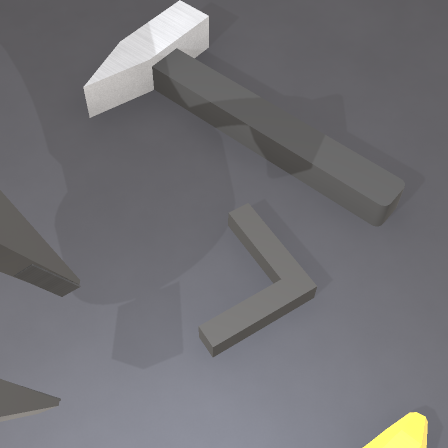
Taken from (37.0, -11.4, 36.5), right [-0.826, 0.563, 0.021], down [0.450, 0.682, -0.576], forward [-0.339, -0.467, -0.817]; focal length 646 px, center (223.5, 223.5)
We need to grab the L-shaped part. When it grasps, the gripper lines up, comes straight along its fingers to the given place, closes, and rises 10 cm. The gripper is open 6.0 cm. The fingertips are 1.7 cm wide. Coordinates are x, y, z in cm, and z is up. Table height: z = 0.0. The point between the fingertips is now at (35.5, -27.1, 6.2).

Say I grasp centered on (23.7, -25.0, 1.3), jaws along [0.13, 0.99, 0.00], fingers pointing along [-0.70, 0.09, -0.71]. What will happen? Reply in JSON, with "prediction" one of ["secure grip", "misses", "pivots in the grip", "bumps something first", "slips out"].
{"prediction": "secure grip"}
